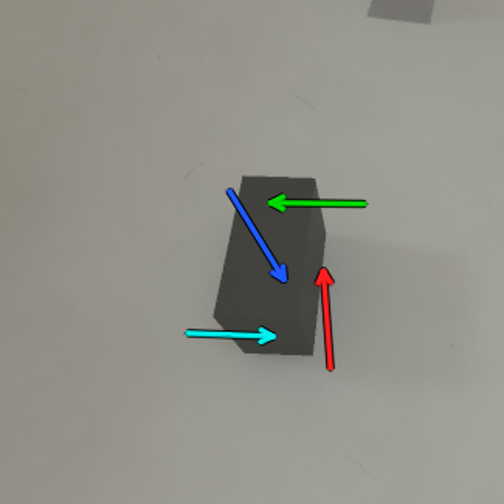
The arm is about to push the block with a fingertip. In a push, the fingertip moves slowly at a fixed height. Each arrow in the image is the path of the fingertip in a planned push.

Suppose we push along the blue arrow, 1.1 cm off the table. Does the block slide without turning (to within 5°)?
No.
